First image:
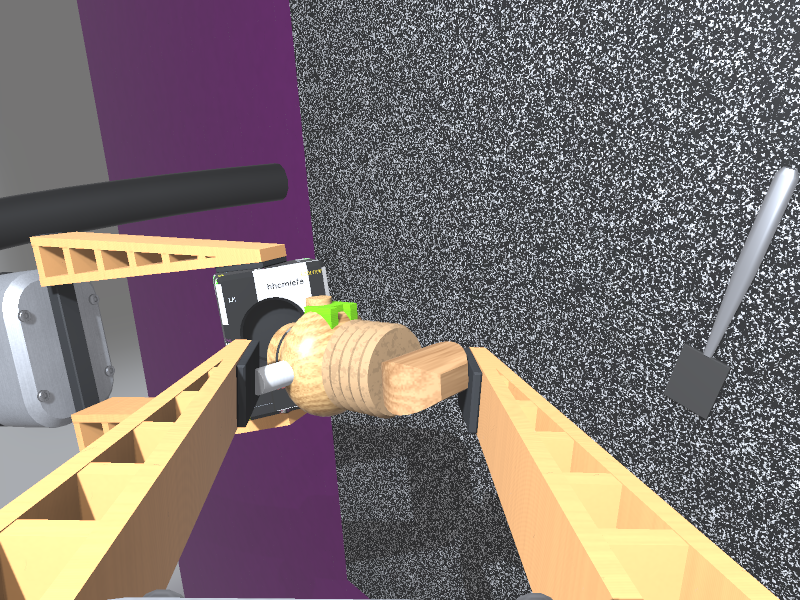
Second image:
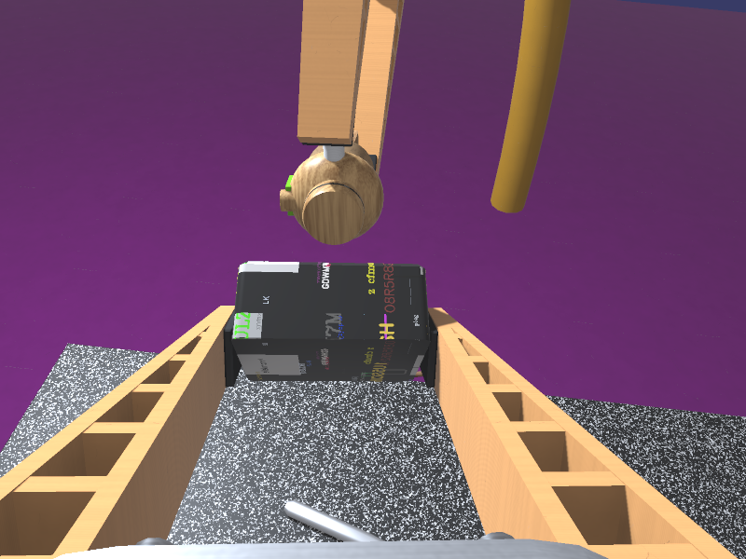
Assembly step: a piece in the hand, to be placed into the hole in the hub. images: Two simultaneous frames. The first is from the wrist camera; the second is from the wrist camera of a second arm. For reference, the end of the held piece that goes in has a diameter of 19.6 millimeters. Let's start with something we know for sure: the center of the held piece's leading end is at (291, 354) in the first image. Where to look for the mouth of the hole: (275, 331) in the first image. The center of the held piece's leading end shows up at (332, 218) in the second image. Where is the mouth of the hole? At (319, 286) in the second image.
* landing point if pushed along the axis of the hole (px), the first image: (280, 341)
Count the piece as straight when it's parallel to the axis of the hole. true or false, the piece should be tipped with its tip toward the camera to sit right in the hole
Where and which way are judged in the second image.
false
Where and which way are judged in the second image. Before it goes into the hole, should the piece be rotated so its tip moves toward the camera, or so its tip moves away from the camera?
It should be rotated so its tip moves away from the camera.
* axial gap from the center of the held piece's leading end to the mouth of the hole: 24.0 mm
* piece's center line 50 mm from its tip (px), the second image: (342, 163)
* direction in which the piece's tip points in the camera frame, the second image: [-0.01, 0.52, -0.85]
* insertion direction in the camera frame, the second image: [0.02, 0.90, -0.44]
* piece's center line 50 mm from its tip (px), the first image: (421, 375)
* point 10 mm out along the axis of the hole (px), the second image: (320, 256)
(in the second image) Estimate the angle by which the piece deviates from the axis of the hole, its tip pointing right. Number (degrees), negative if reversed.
-4
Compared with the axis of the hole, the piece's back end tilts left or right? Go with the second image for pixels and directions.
right
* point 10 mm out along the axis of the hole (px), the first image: (279, 336)
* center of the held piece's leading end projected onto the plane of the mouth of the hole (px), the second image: (331, 287)
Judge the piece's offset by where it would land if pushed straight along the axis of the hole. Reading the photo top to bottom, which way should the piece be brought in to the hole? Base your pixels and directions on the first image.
Toward the top
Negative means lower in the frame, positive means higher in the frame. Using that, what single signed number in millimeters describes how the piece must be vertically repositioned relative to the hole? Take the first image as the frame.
+3.4 mm
